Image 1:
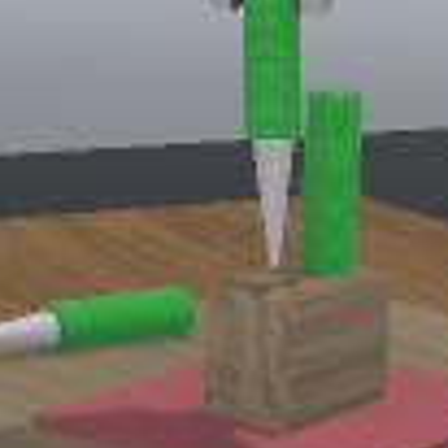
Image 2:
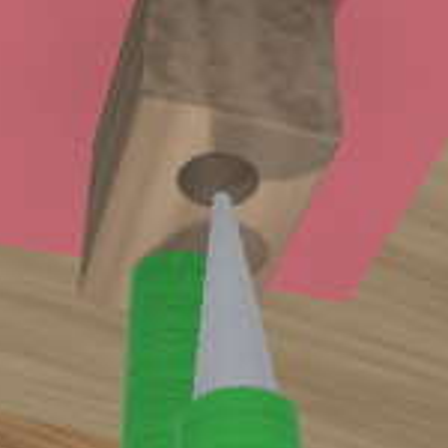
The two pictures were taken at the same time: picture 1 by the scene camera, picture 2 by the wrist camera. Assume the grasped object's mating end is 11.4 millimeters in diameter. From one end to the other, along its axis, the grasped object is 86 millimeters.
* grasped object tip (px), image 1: (274, 266)
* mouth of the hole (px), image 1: (278, 284)
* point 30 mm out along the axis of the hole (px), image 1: (283, 176)
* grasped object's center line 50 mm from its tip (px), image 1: (272, 82)
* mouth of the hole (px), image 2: (218, 180)
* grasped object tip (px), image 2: (221, 197)
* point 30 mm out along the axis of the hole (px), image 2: (216, 350)
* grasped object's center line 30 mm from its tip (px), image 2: (234, 377)
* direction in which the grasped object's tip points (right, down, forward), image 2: [-0.06, -0.87, 0.48]
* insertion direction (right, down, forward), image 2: [0.00, -0.87, 0.50]
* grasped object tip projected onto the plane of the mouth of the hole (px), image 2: (222, 168)
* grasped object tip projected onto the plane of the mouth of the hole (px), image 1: (273, 286)
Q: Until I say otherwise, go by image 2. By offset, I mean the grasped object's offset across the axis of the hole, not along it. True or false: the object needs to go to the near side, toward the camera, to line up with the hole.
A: False
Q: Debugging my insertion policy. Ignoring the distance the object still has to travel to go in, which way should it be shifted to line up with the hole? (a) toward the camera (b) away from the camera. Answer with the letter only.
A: b
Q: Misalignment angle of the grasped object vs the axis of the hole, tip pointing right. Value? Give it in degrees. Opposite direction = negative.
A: -3
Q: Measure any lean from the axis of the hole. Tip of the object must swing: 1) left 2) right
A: 2
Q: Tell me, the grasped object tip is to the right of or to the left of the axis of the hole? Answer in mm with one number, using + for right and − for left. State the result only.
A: +0.5
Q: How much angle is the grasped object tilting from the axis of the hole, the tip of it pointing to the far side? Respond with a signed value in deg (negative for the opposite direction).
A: -1
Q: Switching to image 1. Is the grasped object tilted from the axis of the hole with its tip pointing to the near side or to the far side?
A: near side
